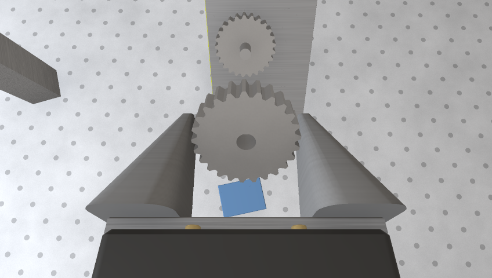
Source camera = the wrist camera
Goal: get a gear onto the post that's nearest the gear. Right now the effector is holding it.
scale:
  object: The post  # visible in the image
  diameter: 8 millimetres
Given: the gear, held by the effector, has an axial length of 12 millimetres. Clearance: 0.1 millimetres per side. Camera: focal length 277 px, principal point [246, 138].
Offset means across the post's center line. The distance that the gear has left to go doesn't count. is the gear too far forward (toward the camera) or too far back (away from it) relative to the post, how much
too far back, 6 mm
